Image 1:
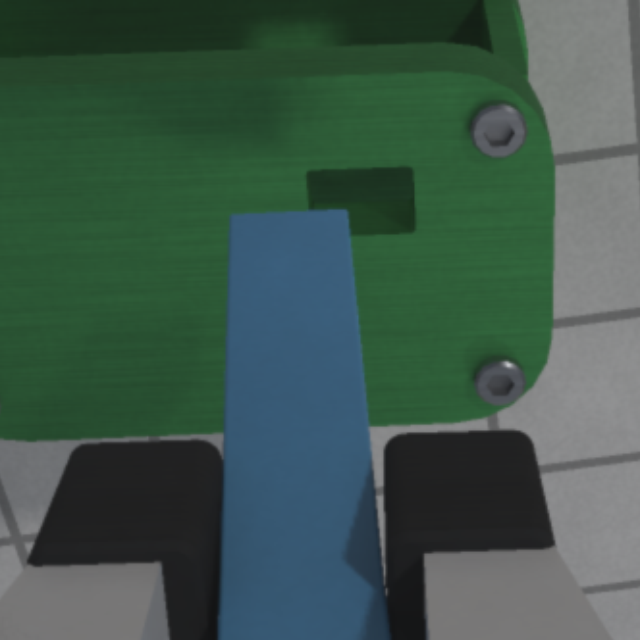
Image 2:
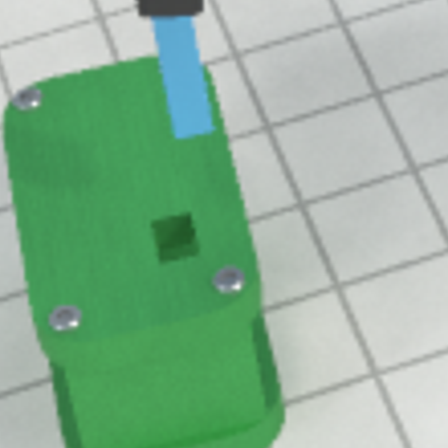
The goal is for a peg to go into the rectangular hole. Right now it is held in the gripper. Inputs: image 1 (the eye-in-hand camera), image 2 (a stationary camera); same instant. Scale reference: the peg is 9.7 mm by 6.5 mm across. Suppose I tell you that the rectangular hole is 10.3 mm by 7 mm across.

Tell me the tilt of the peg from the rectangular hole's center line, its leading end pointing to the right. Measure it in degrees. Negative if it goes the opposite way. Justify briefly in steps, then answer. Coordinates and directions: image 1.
Leading end at (290, 243)
30 mm back along its center line: (298, 441)
If it were straight, that would be at (278, 442)
The difference has a component of 20.2 px to the right
At about 14.52 px/mm, that's 20.2 / 14.52 = 1.4 mm
Its tail end leans asin(1.4 / 30) = 3° that way, so its leading end points to the left
=> -3
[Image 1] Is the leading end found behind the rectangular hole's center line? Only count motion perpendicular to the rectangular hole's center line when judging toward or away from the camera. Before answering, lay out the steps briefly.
Image 1: leading end at (290, 243), rectangular hole at (361, 202)
Image 2: leading end at (190, 117), rectangular hole at (175, 237)
Let g be the gap along the axis, d the offset away from image 1's camera, and s the offset to the right in image 1
s ≈ -6.2 mm
In image 1 it looks 3.4 mm out along the axis: 0.43 g + 0.9 d + 0.04 s = 3.4
In image 2 it looks 18.9 mm out along the axis: 0.7 g + 0.06 d - 0.71 s = 18.9
Solving: g = 21.2 mm, d = -6.1 mm
=> no
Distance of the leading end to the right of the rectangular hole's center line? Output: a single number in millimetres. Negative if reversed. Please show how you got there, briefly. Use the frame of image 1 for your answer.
Leading end at (290, 243), rectangular hole at (361, 202)
Gap along the axis ≈ 21.1 mm
Pushed straight in, it lands at (297, 140)
Its miss has a component of 65.5 px to the left
Scale that way ≈ 10.57 px/mm
Offset = 65.5 / 10.57 = 6.2 mm
=> -6.2
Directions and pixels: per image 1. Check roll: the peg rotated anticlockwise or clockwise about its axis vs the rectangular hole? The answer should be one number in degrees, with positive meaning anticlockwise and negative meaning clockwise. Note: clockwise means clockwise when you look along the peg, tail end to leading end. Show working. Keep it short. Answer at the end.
Across its leading end, its midline runs from (237, 246) to (344, 241)
Matched to the rectangular hole, that would run from (237, 247) to (344, 240)
So it's rolled about 1° clockwise
=> -1
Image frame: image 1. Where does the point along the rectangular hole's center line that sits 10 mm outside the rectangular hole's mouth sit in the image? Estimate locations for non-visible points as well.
(362, 250)
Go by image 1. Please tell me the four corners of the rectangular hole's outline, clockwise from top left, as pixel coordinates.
(305, 170), (413, 166), (416, 233), (310, 237)
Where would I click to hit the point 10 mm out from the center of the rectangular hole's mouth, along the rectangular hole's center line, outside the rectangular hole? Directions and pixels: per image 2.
(166, 196)
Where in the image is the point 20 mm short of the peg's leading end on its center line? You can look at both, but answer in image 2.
(174, 32)
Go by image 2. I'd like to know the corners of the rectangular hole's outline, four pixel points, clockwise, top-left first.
(150, 221), (190, 212), (200, 254), (159, 264)
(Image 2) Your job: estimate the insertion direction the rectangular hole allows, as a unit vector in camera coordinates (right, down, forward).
[0.09, 0.80, 0.59]
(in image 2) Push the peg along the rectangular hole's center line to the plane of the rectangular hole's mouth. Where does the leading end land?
(207, 206)
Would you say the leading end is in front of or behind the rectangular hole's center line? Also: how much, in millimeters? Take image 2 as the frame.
behind, 5.8 mm
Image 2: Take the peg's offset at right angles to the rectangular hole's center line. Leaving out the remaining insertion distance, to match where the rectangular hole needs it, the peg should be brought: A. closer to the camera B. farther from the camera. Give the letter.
A
